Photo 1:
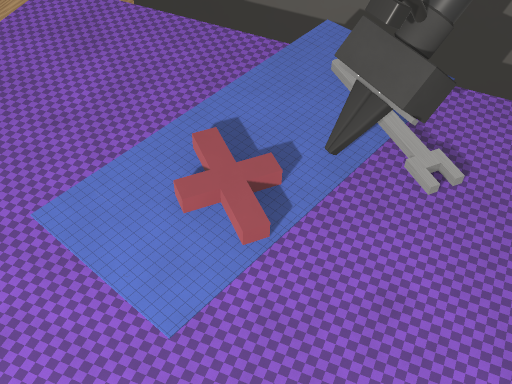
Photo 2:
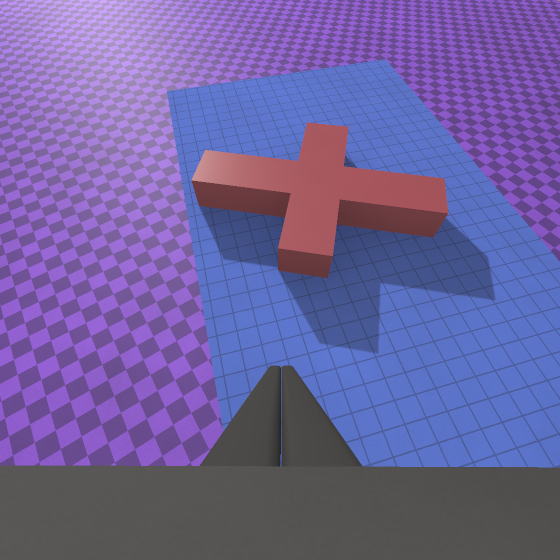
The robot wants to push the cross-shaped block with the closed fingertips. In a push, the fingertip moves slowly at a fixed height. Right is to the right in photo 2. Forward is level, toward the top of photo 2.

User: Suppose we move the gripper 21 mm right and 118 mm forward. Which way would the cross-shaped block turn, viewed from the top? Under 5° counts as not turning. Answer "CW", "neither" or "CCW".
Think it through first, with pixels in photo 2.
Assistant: The push goes from [281, 378] to [314, 189].
In photo 2, it goes mostly up.
The center of mass is at [316, 192].
The push's line passes through the center of mass.
Pushing up, through the center of mass, slides it with almost no turn.
Answer: neither
